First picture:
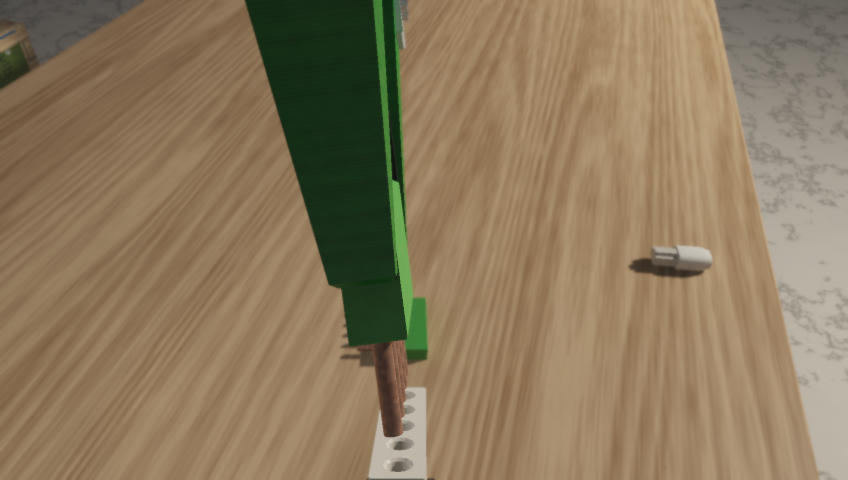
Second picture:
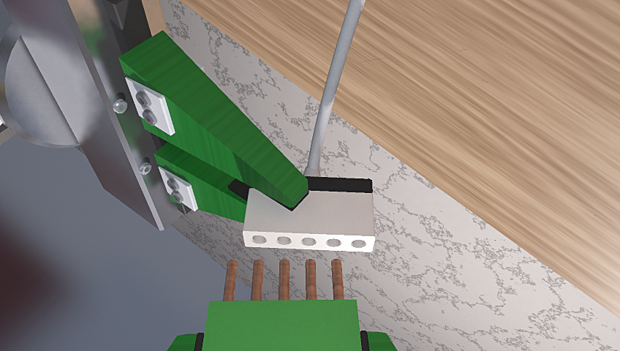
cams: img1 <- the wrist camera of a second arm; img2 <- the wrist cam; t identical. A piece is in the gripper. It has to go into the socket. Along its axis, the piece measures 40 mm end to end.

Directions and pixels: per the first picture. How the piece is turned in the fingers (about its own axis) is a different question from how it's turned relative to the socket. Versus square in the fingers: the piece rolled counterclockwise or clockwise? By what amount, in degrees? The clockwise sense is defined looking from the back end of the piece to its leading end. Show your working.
Across its leading end, its midline runs from (389, 402) to (406, 400)
Square in the fingers, that would run from (389, 402) to (406, 400)
So it's rolled about 0°
=> 0°

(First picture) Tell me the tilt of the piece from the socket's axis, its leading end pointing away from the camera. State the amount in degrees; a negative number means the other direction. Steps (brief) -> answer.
If it were straight, the piece would be seen about 68° from end-on
It's seen about 72° from end-on
Its back end leans 72 - 68 = 4° away from the camera, so its leading end points towards the camera
=> -4

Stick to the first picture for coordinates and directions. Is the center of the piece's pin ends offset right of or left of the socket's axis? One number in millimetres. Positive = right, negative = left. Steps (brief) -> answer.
Leading end at (397, 401), socket at (401, 425)
Gap along the axis ≈ 7.9 mm
Pushed straight in, it lands at (398, 441)
Its miss has a component of 3.6 px left
Scale that way ≈ 5.21 px/mm
Offset = 3.6 / 5.21 = 0.7 mm
=> -0.7

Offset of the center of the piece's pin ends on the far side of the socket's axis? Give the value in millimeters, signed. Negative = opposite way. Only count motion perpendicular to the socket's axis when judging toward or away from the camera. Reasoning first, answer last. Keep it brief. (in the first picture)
The first picture: leading end at (397, 401), socket at (401, 425)
The second picture: leading end at (284, 262), socket at (308, 241)
Let g be the gap along the axis, d the offset away from the first picture's camera, and s the offset to the right in the first picture
s ≈ -0.7 mm
In the first picture it looks 4.3 mm out along the axis: 0.91 g + 0.4 d = 4.3
In the second picture it looks -7.1 mm across the axis (right is positive): 1.0 d + 0.06 s = -7.1
Solving: g = 7.8 mm, d = -7.1 mm
=> -7.1
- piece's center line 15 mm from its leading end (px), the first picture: (387, 321)
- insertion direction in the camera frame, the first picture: [0.00, 0.99, 0.14]
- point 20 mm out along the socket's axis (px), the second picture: (305, 300)
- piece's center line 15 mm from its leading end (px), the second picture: (283, 305)
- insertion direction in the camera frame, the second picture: [0.04, -0.78, 0.63]
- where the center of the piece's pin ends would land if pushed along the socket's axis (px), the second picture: (286, 240)

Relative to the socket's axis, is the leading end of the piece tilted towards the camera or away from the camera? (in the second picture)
away

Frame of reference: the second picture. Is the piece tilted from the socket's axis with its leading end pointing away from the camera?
yes
